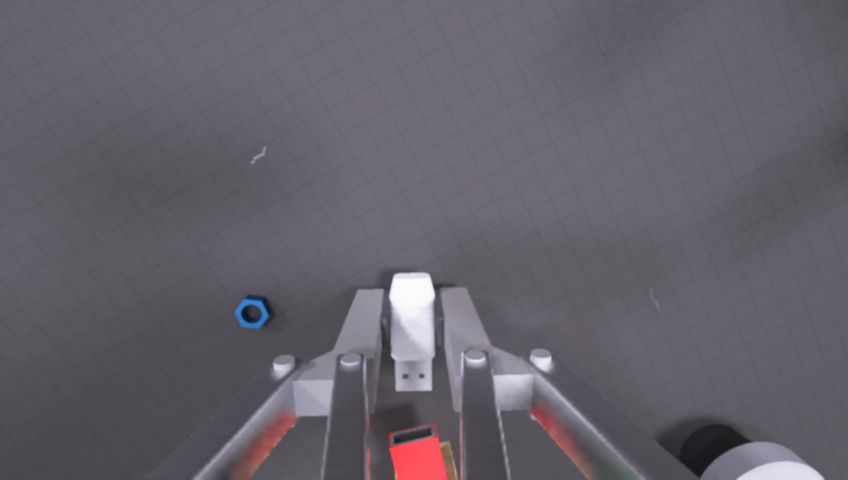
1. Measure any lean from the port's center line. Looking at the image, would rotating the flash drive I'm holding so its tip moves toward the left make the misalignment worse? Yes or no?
Yes

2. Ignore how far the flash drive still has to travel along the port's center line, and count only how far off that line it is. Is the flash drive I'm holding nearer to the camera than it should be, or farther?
It's farther than it should be.

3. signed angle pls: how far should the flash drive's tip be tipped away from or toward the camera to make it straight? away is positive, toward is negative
-3°

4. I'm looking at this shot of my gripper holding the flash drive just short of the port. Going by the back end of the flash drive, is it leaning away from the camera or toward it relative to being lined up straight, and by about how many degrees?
Toward the camera, 3°

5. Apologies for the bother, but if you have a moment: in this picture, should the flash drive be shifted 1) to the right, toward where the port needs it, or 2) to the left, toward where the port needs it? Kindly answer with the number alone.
2

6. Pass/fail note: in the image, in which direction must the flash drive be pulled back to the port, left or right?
Left
